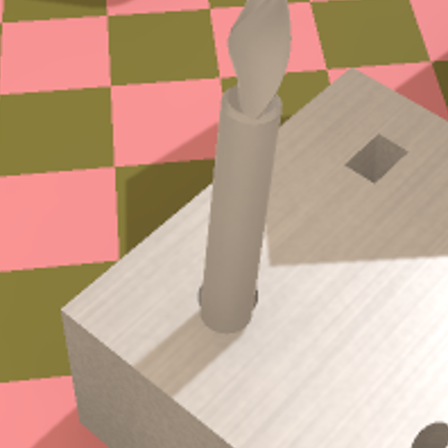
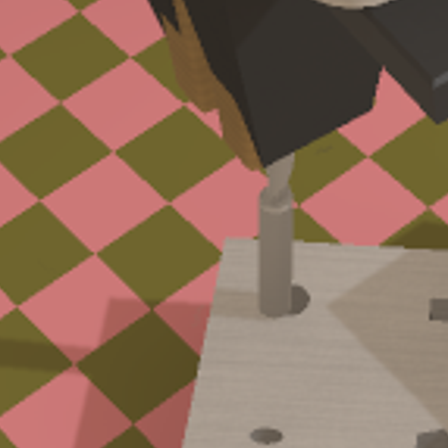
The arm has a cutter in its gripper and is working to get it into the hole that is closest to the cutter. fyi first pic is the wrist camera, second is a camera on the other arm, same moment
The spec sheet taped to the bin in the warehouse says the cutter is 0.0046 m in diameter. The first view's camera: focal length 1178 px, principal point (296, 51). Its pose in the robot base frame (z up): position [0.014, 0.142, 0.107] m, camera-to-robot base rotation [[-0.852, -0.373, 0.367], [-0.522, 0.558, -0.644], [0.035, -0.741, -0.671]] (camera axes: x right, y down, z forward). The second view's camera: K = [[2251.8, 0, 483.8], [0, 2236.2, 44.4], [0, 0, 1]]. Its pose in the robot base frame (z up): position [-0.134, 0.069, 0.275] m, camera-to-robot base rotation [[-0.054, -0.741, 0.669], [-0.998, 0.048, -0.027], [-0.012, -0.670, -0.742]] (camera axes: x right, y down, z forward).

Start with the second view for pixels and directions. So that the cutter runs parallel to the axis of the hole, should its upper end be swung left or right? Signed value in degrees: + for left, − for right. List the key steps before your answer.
Leading end at (275, 306)
30 mm back along its center line: (275, 178)
If it were straight, that would be at (256, 171)
The difference has a component of 18.6 px right
At about 7.82 px/mm, that's 18.6 / 7.82 = 2.4 mm
Its upper end leans asin(2.4 / 30) = 5° that way, so its leading end points left
Answer: 5
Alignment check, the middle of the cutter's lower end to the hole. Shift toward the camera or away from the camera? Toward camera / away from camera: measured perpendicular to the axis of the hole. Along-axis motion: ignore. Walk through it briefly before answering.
The second view: leading end at (275, 306), hole at (290, 300)
The first view: leading end at (225, 315), hole at (228, 296)
Let g be the gap along the axis, d the offset away from the second view's camera, and s the offset to the right in the second view
s ≈ -2.2 mm
In the second view it looks -0.5 mm out along the axis: 0.59 g + 0.81 d = -0.5
In the first view it looks -0.2 mm across the axis (right is positive): -0.89 d + 0.46 s = -0.2
Solving: g = 0.4 mm, d = -0.9 mm
Answer: Away
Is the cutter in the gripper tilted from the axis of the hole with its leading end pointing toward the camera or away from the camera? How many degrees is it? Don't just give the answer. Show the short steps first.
If it were straight, the cutter would be seen about 36° from end-on
It's seen about 33° from end-on
Its upper end leans 36 - 33 = 3° toward the camera, so its leading end points away from the camera
Answer: Away, 3°
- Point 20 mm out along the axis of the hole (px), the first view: (227, 144)
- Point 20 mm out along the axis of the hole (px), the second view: (278, 212)
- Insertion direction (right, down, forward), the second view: [0.01, 0.67, 0.74]
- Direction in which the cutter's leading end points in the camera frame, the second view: [-0.07, 0.64, 0.76]
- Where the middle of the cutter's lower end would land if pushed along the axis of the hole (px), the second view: (275, 307)
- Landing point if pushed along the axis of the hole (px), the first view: (225, 317)
